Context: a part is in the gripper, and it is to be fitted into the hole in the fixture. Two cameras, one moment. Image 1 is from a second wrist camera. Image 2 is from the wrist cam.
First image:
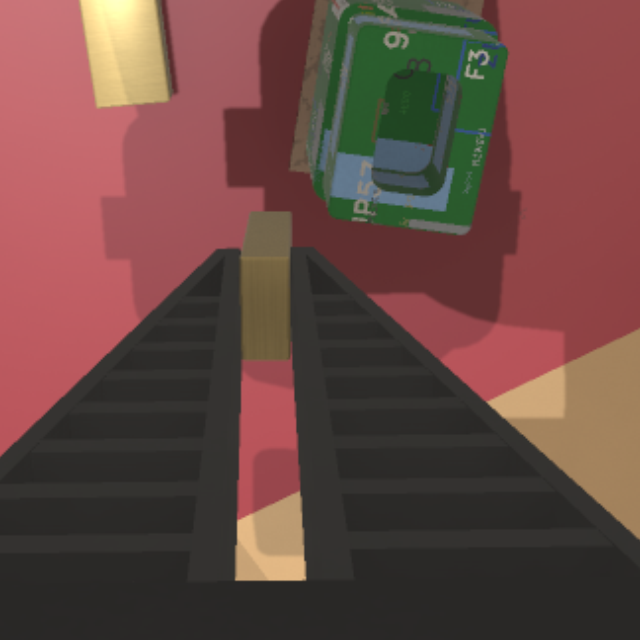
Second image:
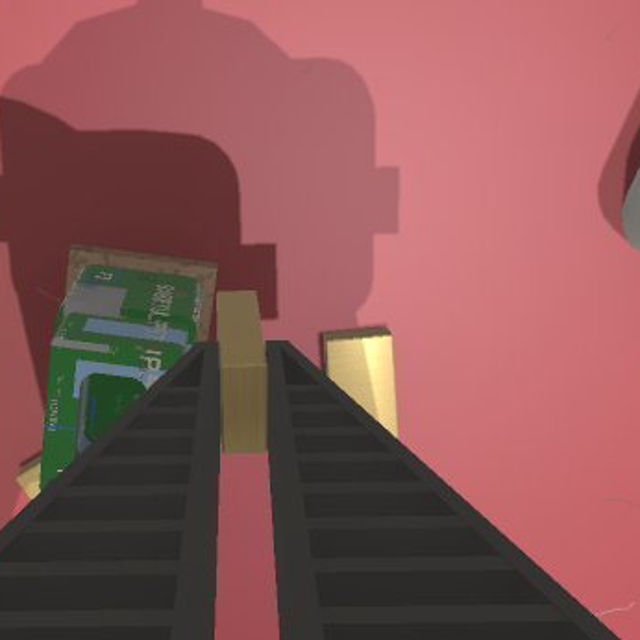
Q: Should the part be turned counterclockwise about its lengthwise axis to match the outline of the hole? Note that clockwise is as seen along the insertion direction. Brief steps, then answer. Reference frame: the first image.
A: Across its tip, its midline runs from (250, 255) to (291, 255)
Matched to the hole, that would run from (250, 252) to (291, 258)
So it's rolled about 9° counterclockwise
Answer: No
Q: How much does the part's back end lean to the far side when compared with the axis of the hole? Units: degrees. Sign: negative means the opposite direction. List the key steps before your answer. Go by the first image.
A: If it were straight, the part would be seen about 20° from end-on
It's seen about 15° from end-on
Its back end leans 20 - 15 = 5° to the near side, so its tip points to the far side
Answer: -5
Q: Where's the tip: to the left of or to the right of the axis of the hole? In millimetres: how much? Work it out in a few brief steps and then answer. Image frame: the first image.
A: Tip at (270, 255), hole at (416, 134)
Gap along the axis ≈ 3.3 mm
Pushed straight in, it lands at (270, 249)
Its miss has a component of 170.3 px left
Scale that way ≈ 5.32 px/mm
Offset = 170.3 / 5.32 = 32.0 mm
Answer: 32.0 mm left
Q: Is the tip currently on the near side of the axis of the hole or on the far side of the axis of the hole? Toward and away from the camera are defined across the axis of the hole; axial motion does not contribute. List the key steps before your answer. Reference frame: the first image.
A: The first image: tip at (270, 255), hole at (416, 134)
The second image: tip at (236, 329), hole at (109, 426)
Let g be the gap along the axis, d the offset away from the first image's camera, and s the offset to the right in the first image
s ≈ -32.0 mm
In the first image it looks 4.8 mm out along the axis: 0.27 g + 0.92 d + 0.29 s = 4.8
In the second image it looks -25.2 mm out along the axis: 0.44 g - 0.75 d + 0.49 s = -25.2
Solving: g = 3.0 mm, d = 14.4 mm
Answer: Far side
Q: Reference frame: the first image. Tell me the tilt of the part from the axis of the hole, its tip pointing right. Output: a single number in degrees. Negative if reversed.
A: 1
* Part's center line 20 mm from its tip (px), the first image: (267, 285)
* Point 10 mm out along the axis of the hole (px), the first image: (424, 147)
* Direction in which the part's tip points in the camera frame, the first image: [0.05, -0.23, 0.97]
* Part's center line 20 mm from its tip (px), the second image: (241, 375)
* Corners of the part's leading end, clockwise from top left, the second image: (216, 290), (256, 289), (256, 367), (218, 368)
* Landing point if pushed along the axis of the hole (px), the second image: (236, 324)
